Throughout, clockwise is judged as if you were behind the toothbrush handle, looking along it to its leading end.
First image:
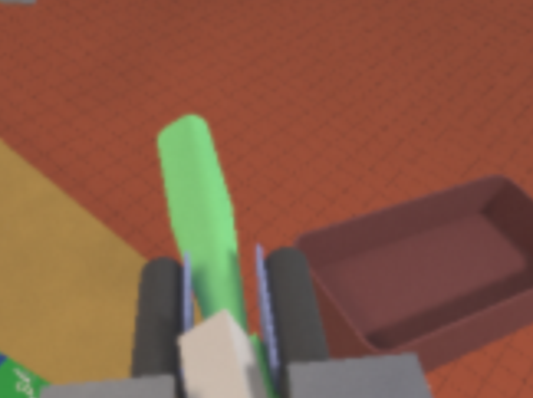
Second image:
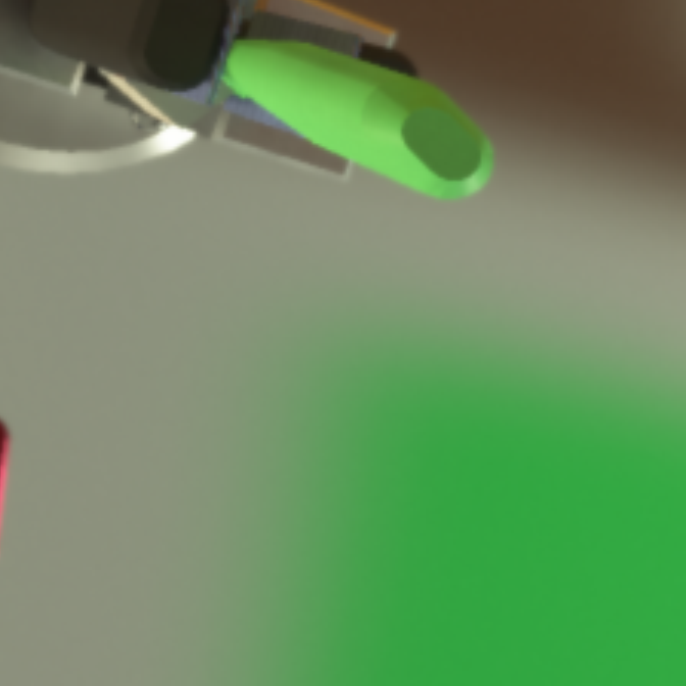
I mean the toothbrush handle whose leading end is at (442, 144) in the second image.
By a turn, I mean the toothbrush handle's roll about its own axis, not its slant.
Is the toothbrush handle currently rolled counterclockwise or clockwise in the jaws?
counterclockwise
